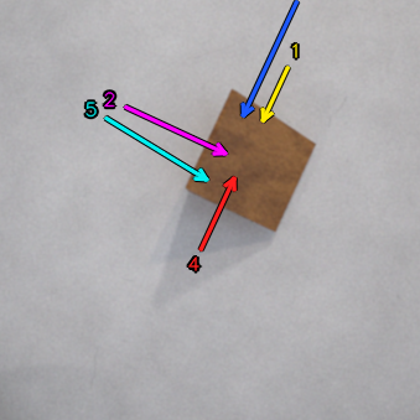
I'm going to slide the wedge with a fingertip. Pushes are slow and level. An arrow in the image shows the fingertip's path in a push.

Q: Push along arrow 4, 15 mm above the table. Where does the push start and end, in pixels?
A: From (201, 249) to (234, 178)

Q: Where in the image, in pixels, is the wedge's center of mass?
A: (241, 160)

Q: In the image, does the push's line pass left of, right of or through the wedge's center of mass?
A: Through it

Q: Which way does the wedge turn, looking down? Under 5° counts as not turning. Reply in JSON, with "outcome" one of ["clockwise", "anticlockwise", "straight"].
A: {"outcome": "straight"}
